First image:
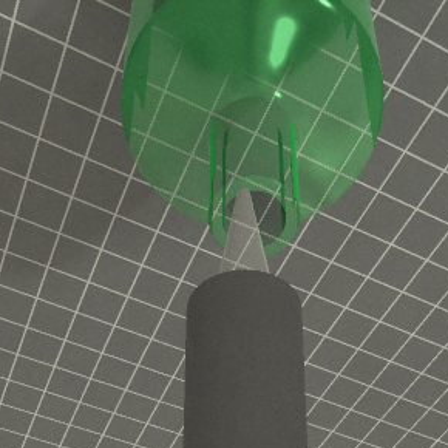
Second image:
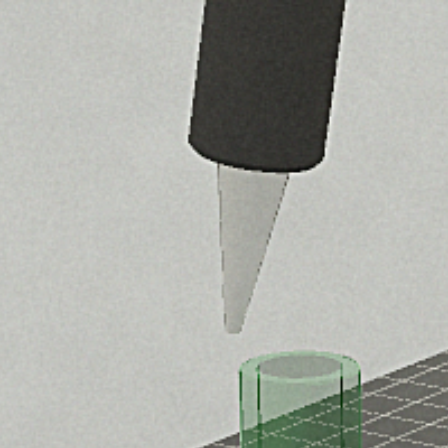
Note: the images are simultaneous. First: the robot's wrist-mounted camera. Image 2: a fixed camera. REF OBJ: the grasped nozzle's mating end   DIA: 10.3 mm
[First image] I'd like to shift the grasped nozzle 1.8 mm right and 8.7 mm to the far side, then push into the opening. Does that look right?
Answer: Not yet. Tilt the grasped nozzle's back end 9 degrees to the near side, pivoting on its tip. Then make that move, and slide it straight in.
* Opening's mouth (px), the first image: (254, 220)
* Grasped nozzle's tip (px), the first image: (243, 192)
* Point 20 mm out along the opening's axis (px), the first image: (255, 294)
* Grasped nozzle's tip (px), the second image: (232, 331)
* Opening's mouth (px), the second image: (299, 366)
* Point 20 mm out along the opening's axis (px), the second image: (296, 221)
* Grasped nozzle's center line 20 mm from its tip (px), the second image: (251, 187)
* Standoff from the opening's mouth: 5.1 mm
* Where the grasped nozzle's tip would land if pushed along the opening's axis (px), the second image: (233, 368)
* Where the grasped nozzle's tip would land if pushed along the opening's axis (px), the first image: (243, 174)
